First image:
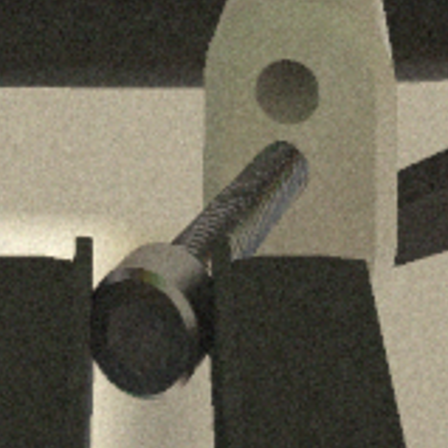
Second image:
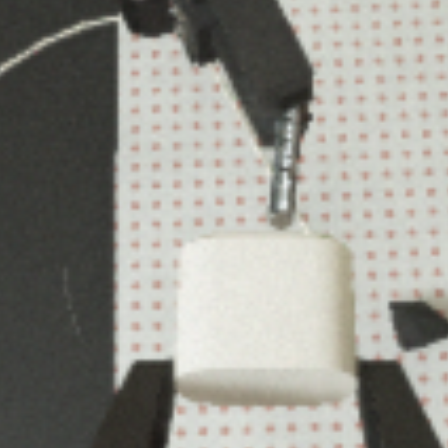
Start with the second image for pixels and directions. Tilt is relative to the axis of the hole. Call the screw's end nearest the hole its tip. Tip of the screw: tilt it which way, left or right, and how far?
4° to the right
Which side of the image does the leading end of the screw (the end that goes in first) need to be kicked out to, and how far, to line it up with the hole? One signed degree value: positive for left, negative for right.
-4°
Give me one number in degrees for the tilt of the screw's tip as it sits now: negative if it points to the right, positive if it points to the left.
+4°
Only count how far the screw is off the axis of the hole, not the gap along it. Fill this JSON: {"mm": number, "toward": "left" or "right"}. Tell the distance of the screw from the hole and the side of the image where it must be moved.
{"mm": 4.5, "toward": "right"}
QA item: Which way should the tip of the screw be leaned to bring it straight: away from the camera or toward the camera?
The tip should be leaned 12° away from the camera.
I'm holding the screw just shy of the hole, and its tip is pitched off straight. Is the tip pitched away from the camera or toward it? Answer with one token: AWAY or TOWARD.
TOWARD
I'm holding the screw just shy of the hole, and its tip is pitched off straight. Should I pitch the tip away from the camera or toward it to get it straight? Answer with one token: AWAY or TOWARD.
AWAY
